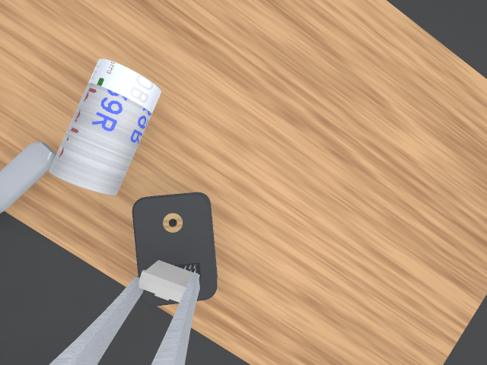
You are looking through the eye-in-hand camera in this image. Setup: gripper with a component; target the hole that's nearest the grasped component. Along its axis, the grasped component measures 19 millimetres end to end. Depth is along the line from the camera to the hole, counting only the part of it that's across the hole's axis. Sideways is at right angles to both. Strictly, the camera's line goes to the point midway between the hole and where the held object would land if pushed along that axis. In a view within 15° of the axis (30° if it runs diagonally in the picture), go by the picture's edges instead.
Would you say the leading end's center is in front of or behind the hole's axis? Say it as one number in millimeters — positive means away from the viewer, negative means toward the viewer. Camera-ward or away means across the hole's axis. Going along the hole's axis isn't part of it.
-0.1
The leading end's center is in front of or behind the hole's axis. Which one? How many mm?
in front, 0.1 mm
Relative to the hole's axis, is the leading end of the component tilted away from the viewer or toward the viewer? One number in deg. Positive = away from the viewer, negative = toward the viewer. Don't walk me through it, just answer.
-9.2
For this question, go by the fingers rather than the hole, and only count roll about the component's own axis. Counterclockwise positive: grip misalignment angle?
-23.2°
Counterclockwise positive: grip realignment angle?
+23.2°
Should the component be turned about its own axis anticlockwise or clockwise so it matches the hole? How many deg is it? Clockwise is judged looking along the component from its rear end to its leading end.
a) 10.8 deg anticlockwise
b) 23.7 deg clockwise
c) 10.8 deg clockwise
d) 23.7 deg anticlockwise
d
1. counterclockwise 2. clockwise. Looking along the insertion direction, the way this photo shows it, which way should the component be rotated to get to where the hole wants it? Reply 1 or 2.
1
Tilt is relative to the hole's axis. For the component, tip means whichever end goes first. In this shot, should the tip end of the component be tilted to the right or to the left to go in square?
It should be tilted to the left.
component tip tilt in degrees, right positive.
7.5
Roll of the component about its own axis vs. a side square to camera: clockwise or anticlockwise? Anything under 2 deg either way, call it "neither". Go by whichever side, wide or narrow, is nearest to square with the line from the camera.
anticlockwise
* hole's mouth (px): [177, 272]
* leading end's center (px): [177, 273]
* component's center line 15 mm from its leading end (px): [167, 285]
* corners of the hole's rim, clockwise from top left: [153, 267], [199, 262], [201, 277], [155, 283]
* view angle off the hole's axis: 16.5 deg
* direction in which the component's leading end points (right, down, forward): [0.09, -0.09, 0.99]
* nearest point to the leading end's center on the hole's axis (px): [176, 273]
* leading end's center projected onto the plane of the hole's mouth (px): [177, 272]
